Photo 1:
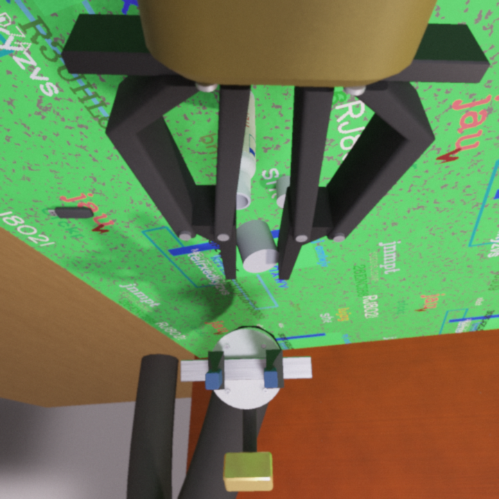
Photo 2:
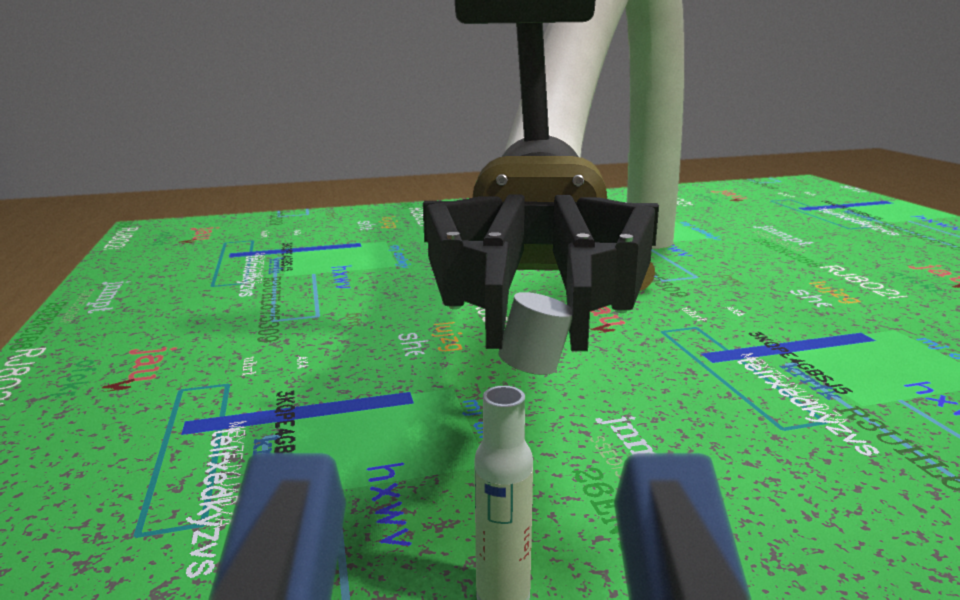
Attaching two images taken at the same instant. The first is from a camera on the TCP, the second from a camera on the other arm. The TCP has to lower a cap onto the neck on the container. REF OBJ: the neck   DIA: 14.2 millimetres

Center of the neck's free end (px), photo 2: [504, 395]
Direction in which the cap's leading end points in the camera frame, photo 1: [-0.26, -0.77, 0.58]
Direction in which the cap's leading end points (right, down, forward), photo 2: [-0.25, 0.92, 0.30]
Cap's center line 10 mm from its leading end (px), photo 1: [256, 246]

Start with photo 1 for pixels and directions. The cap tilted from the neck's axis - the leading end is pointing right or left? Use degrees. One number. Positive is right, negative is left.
-15

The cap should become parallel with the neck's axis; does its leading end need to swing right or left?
Right
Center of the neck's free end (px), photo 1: [237, 201]

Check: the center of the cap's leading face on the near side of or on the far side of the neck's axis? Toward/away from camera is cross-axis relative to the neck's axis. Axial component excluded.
Far side

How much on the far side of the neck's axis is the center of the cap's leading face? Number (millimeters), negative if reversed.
5.6
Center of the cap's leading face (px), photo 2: [527, 361]
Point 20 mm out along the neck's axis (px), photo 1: [237, 232]
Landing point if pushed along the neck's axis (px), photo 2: [526, 404]

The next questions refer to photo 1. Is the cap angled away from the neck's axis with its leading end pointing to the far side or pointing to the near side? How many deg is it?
Far side, 5 deg

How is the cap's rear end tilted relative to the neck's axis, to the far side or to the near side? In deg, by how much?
Near side, 5 deg
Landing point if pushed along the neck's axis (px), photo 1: [251, 208]
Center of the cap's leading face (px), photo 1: [251, 231]

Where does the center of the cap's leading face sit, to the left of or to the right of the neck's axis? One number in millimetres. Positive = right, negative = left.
7.5

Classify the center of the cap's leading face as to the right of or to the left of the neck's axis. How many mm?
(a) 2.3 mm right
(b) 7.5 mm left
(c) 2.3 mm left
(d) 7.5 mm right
d
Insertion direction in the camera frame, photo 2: [0.01, 0.93, 0.37]
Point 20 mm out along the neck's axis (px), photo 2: [504, 341]

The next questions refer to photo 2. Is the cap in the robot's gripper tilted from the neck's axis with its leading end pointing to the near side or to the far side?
Near side

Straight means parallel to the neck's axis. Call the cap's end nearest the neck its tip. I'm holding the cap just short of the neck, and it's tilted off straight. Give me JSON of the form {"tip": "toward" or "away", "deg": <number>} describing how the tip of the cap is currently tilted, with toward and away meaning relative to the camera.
{"tip": "toward", "deg": 5}

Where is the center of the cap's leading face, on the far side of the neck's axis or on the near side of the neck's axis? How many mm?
Near side, 5.7 mm
